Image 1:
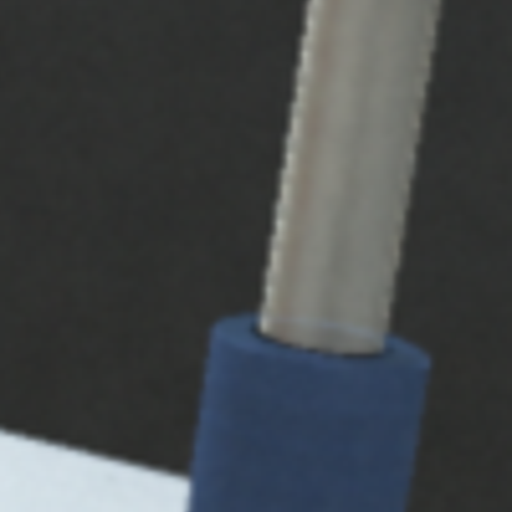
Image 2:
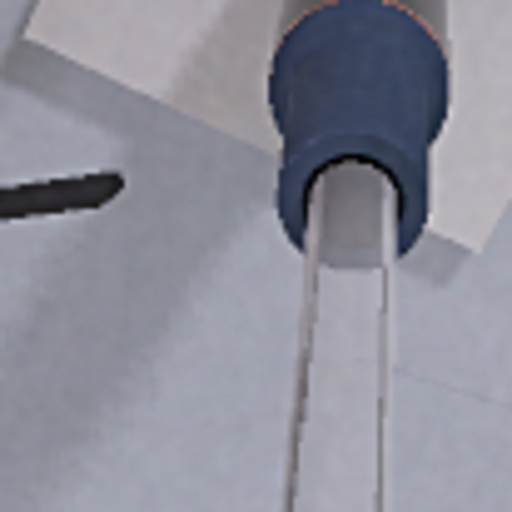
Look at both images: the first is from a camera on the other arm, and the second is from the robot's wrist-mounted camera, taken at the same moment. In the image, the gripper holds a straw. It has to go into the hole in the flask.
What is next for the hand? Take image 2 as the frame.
It's lined up and straight, so slide it straight in.
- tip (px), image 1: [321, 338]
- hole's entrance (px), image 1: [321, 339]
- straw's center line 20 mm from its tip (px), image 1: [362, 82]
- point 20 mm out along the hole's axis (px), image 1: [361, 84]
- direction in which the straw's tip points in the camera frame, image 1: [-0.13, 0.98, 0.18]
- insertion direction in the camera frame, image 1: [-0.13, 0.98, 0.18]
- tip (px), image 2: [353, 203]
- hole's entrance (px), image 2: [353, 202]
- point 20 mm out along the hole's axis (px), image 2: [349, 275]
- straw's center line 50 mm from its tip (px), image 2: [341, 407]
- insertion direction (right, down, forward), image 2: [0.00, -0.49, 0.87]
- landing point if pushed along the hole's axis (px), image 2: [353, 202]
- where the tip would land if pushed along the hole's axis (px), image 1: [321, 339]
